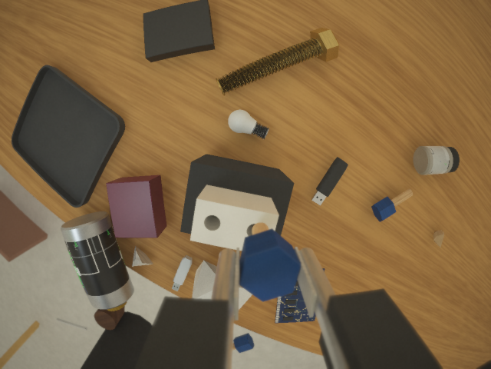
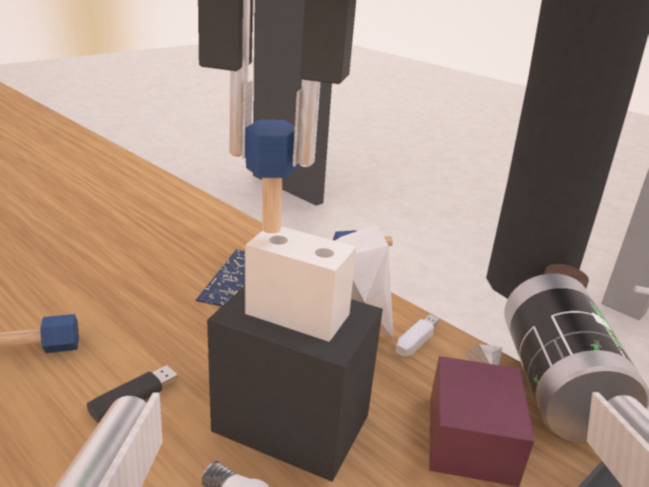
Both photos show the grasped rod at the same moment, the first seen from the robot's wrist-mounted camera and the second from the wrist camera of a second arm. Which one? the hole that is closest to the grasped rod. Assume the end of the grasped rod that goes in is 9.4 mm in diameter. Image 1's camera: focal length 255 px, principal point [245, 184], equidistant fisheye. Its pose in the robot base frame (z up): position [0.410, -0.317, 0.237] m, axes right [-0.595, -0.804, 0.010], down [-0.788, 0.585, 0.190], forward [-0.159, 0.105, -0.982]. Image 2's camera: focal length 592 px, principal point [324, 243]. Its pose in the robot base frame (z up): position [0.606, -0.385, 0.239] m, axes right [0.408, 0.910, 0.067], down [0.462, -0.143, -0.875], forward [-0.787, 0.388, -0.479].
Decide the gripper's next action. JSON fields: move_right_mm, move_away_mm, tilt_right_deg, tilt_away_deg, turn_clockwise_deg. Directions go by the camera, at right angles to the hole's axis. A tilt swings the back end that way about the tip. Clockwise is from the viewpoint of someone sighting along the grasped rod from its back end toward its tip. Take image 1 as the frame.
{"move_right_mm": -3.2, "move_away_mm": 3.1, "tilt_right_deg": -1, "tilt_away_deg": 2, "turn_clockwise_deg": 0}

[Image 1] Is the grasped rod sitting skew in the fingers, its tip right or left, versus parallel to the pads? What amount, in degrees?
left, 1°
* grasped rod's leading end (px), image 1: [260, 230]
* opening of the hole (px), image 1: [254, 231]
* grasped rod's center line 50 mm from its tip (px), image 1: [269, 273]
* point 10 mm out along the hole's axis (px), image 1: [255, 238]
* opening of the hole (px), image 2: [278, 240]
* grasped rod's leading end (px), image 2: [271, 228]
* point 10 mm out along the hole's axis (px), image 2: [278, 222]
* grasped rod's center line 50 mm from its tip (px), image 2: [272, 131]
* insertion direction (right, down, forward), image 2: [-0.07, 0.88, 0.48]
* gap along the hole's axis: 0.76 cm
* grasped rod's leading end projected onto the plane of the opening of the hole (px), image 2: [271, 242]
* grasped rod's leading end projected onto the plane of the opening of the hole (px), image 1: [259, 225]
